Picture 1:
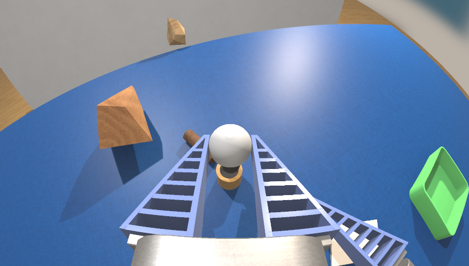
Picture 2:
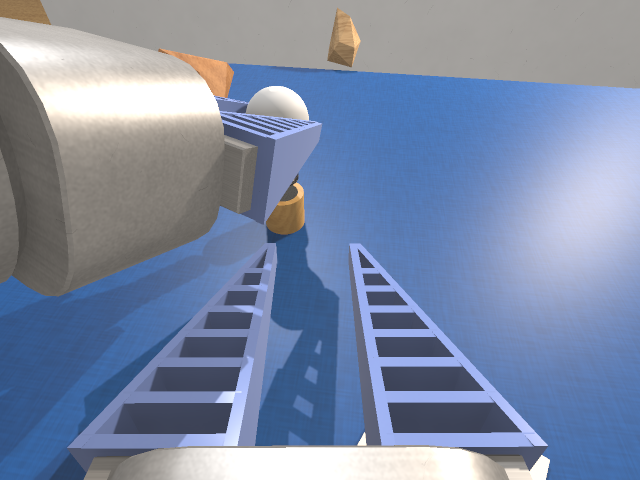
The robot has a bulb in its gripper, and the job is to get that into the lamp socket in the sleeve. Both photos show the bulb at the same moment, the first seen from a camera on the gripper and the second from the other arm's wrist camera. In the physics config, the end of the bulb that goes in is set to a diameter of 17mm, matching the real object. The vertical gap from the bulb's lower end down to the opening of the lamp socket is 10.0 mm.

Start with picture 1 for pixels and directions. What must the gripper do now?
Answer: Swing the bulb's top 3° farther from the camera, pivoting on its leading end. Shift the bulb 1.4 mm left. Then push it straight in.
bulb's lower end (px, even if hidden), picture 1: (230,164)
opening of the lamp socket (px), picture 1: (229,169)
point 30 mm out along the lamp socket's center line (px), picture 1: (228,154)
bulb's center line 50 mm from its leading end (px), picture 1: (230,136)
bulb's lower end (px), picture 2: (284,178)
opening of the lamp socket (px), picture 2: (283,192)
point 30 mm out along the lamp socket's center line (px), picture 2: (279,146)
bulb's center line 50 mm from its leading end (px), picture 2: (274,93)
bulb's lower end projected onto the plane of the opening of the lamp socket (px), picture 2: (285,192)
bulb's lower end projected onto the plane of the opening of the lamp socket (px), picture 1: (230,169)
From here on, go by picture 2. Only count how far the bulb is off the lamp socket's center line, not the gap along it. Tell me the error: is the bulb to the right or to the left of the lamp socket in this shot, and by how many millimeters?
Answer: To the right, 1.2 millimeters
